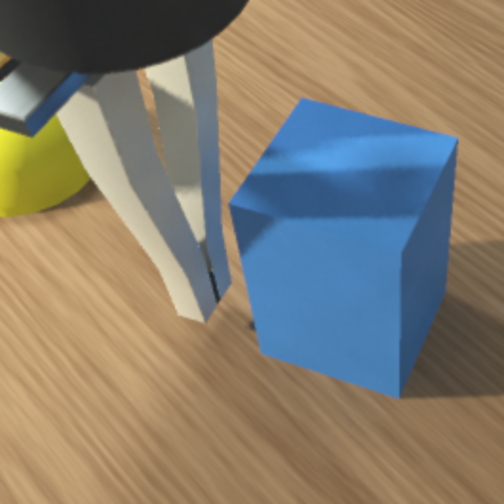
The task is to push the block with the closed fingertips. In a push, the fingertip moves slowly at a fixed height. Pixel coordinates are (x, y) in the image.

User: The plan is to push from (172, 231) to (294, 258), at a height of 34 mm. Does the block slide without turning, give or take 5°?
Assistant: Yes.
